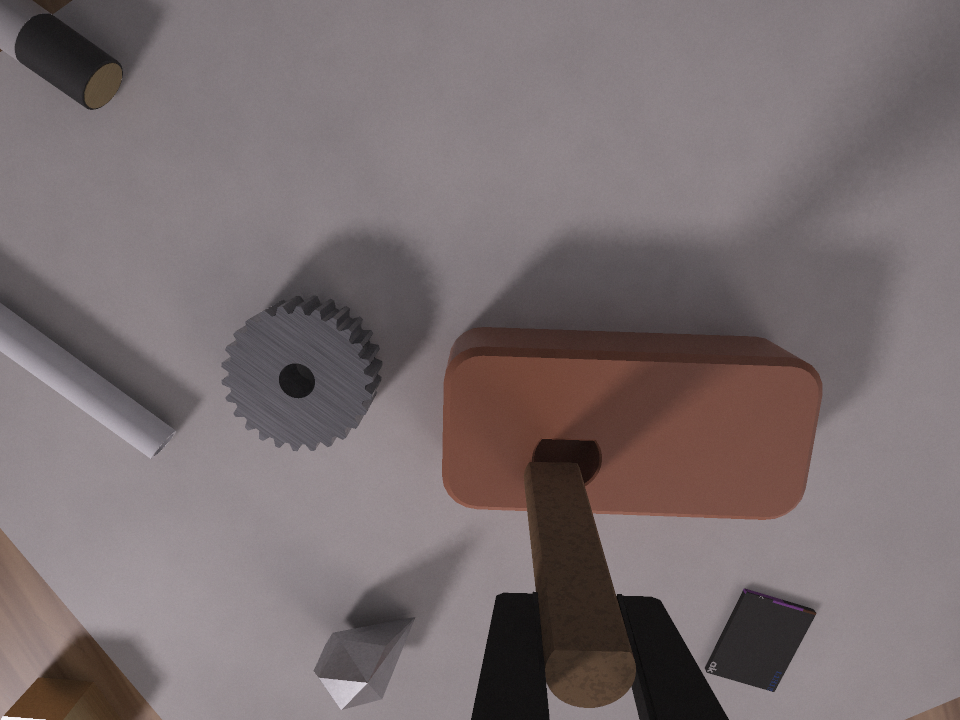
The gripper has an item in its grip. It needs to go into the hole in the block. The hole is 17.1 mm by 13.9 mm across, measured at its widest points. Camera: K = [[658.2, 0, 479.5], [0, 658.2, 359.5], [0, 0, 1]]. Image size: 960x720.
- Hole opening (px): (566,459)
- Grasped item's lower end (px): (552,477)
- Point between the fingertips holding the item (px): (576,603)
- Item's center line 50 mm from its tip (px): (577,603)
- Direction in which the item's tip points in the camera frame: [0.01, -0.31, 0.95]
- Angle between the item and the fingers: 2°
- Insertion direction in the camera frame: [0.02, -0.26, 0.96]
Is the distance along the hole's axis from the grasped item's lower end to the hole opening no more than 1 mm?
Yes
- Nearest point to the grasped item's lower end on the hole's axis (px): (567,460)
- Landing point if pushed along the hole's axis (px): (552,476)
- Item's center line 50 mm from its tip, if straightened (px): (576,592)
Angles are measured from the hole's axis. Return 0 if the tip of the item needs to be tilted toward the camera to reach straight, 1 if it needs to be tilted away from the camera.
1
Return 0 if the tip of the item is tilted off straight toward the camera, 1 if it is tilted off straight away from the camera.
0
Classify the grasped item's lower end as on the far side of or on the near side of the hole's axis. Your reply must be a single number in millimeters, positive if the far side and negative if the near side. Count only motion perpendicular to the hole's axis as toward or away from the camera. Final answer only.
3.7
